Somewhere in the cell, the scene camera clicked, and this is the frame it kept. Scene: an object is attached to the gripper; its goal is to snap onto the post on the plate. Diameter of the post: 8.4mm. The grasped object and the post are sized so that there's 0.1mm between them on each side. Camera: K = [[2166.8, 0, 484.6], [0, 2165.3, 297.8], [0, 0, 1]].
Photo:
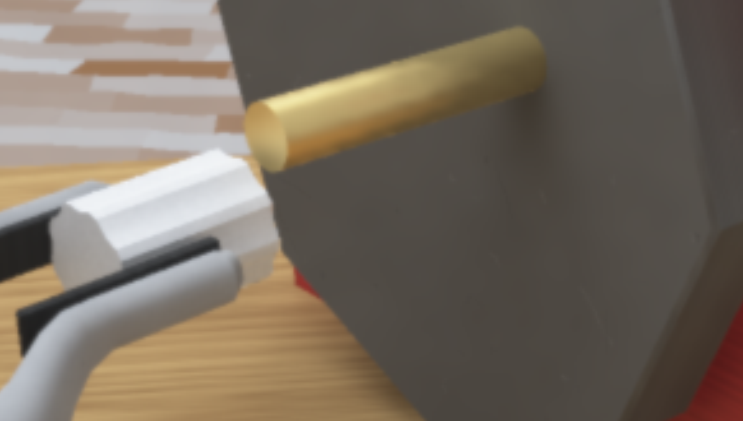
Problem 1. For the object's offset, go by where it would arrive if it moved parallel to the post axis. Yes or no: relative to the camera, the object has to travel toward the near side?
Yes
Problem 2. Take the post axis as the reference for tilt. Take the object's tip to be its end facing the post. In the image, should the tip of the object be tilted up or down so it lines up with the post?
down
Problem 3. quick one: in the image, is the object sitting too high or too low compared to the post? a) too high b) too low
b
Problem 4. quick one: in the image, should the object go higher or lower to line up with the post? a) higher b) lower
a
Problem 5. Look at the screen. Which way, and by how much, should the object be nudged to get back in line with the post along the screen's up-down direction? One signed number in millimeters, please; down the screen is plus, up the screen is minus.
-8 mm
